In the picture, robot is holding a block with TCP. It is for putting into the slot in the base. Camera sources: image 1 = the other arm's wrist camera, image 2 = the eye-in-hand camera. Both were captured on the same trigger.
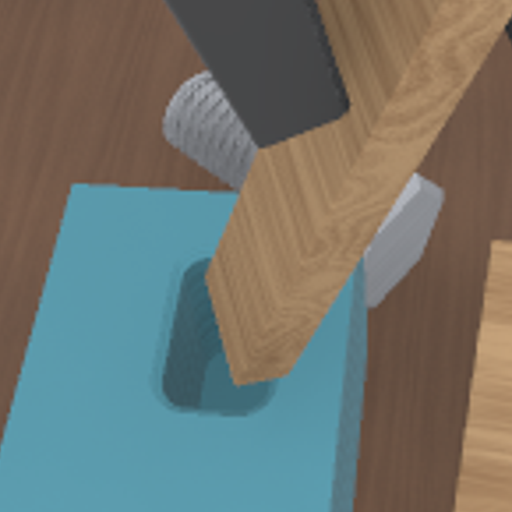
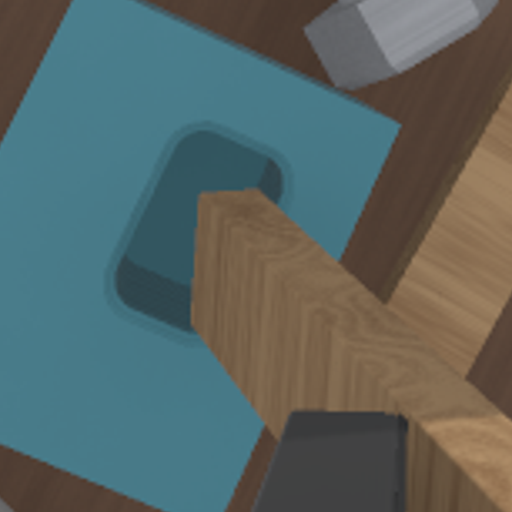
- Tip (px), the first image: [246, 324]
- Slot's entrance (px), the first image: [223, 326]
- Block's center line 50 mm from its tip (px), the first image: [347, 126]
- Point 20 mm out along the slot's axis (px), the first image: [205, 248]
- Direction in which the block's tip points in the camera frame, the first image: [-0.25, 0.56, 0.79]
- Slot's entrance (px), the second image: [200, 233]
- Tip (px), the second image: [225, 256]
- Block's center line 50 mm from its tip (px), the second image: [396, 447]
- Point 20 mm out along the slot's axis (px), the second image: [205, 264]
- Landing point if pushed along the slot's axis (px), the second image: [224, 252]
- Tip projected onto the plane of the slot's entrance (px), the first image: [248, 334]

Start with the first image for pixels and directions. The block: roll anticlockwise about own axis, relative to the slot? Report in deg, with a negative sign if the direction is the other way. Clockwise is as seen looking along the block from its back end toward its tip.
24

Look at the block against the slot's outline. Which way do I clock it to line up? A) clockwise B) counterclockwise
A

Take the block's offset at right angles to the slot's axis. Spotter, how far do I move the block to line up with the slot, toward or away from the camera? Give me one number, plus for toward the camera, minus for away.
-2 mm

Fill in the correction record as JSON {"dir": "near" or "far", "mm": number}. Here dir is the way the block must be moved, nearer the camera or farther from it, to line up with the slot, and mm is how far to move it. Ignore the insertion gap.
{"dir": "far", "mm": 2}

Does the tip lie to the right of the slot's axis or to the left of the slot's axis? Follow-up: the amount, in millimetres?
Right, 3 mm

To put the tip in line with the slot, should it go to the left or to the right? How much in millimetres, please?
Left, 3 mm

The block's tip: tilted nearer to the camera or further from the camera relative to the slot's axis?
Further

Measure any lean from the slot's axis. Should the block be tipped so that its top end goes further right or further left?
left

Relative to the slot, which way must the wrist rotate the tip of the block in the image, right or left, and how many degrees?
Right, 16 degrees

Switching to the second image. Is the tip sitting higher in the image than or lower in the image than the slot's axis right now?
Lower

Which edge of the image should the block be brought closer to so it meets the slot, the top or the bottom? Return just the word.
top

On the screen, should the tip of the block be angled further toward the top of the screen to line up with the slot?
No

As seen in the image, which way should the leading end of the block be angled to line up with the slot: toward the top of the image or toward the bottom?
bottom
